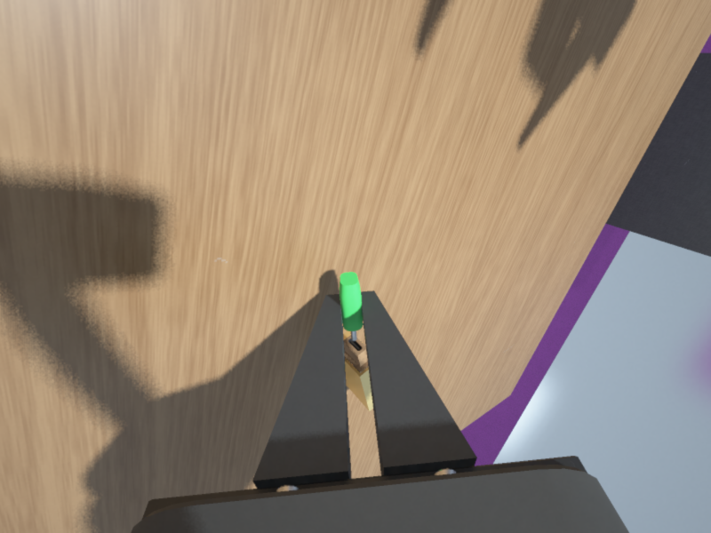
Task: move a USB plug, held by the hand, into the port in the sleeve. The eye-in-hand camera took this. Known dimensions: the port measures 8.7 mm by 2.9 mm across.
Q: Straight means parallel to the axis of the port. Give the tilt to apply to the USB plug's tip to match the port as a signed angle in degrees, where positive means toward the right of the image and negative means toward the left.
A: +6°

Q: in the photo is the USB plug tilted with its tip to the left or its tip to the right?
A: left

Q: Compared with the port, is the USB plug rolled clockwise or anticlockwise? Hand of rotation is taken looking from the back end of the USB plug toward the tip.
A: clockwise

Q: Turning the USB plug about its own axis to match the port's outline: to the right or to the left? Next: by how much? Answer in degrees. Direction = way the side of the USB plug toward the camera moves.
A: right, 34°

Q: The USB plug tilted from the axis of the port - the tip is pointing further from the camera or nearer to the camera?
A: nearer

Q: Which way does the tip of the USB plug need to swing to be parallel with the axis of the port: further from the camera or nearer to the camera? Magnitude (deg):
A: further, 3°

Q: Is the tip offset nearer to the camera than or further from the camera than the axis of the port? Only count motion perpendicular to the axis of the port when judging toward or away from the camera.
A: nearer

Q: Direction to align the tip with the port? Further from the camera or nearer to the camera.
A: further
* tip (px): [353, 334]
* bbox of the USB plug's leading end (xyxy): [350, 327, 357, 341]
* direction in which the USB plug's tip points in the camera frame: [0.06, 0.81, 0.59]
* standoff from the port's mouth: 9.0 mm
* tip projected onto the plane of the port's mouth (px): [356, 346]
